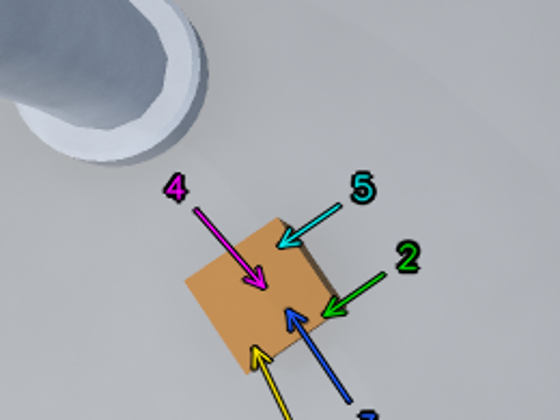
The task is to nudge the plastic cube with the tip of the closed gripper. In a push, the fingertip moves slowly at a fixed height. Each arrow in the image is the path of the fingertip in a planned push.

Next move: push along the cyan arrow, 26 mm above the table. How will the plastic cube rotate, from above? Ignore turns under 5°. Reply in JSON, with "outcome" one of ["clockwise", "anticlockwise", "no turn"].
{"outcome": "anticlockwise"}

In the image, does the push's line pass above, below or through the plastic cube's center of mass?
Above it

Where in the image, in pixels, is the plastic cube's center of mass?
(270, 294)

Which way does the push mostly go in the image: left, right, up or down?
left
